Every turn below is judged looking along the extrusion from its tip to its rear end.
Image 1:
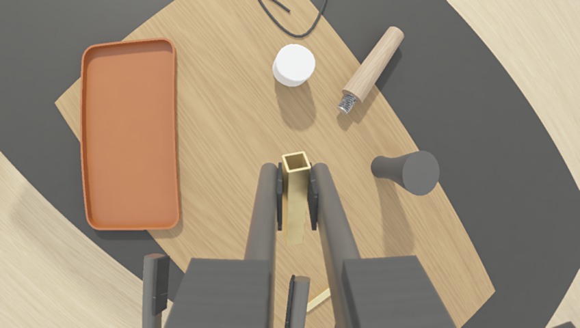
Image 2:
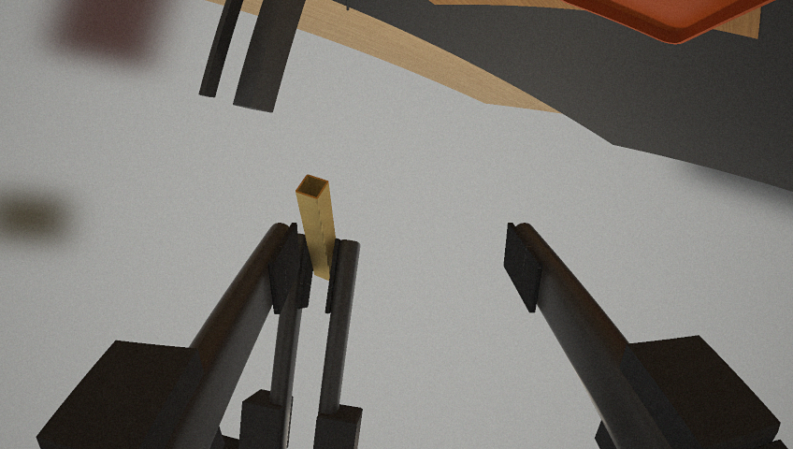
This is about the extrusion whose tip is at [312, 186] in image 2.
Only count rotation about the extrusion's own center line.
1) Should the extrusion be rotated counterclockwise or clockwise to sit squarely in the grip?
counterclockwise
